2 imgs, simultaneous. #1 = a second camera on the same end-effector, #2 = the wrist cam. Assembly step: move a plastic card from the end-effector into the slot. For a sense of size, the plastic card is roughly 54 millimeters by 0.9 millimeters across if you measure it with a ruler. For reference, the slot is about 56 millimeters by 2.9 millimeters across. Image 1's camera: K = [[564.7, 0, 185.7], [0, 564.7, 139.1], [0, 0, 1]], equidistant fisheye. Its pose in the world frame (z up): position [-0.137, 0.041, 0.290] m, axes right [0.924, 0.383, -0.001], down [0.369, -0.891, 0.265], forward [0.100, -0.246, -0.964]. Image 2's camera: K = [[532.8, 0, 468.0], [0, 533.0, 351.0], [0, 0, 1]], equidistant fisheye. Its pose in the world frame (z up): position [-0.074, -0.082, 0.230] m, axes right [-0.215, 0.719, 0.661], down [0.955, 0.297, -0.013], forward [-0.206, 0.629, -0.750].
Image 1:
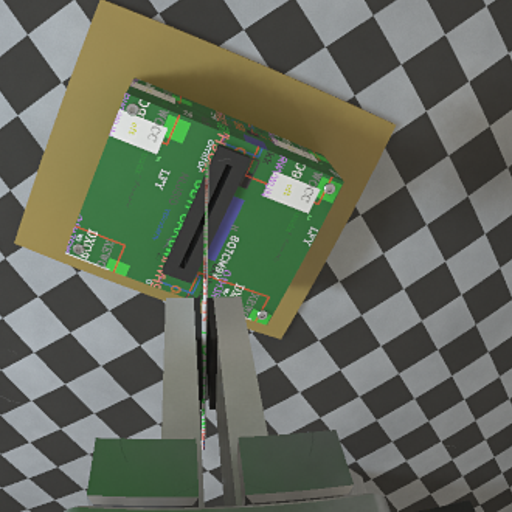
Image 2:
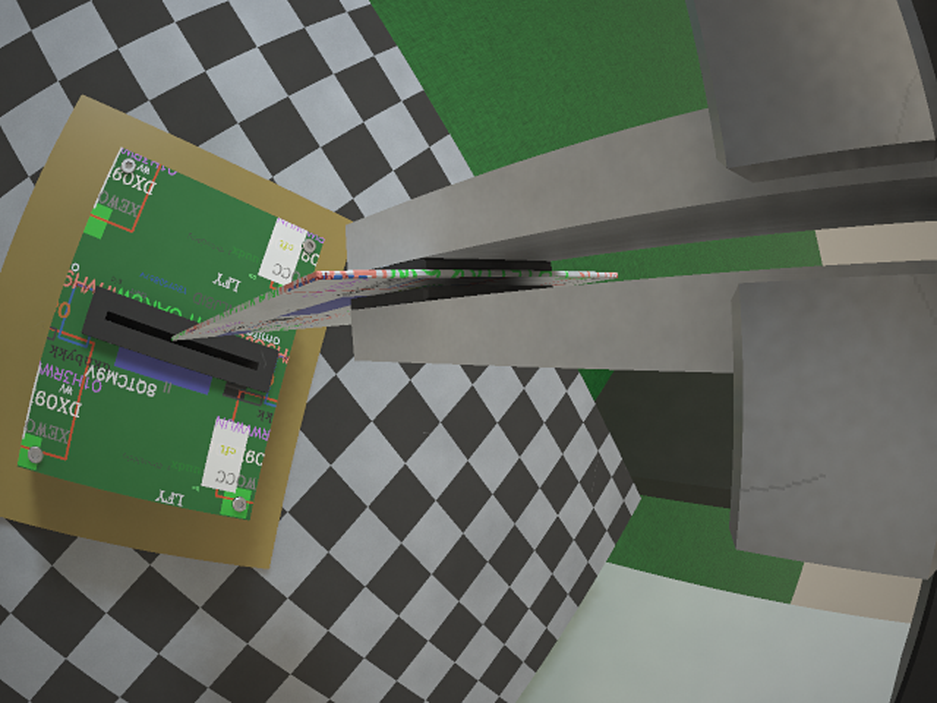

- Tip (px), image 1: (206, 229)
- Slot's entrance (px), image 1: (204, 218)
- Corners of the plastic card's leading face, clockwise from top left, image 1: (205, 164), (208, 164), (207, 288), (205, 288)
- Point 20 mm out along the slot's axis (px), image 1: (206, 237)
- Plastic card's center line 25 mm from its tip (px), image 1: (206, 260)
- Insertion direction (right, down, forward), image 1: [0.00, -0.27, 0.96]
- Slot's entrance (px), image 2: (183, 342)
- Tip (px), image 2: (271, 329)
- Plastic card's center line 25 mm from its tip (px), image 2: (309, 319)
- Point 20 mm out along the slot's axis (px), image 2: (196, 340)
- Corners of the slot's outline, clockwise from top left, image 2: (107, 310), (259, 362), (256, 370), (104, 319)
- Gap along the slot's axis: 45.6 mm
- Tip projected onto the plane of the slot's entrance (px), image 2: (226, 336)
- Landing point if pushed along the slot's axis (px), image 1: (203, 187)
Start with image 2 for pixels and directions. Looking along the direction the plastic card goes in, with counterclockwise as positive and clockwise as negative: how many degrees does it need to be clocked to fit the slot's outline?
-23°
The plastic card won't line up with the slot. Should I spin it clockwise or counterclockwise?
Spin it 23° clockwise.
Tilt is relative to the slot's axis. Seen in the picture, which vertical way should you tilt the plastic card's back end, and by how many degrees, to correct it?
Down, 2°
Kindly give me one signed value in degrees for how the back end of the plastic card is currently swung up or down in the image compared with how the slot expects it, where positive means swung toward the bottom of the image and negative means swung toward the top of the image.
-2°
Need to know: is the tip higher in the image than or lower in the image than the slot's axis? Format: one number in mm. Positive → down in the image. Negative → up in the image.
-2.3
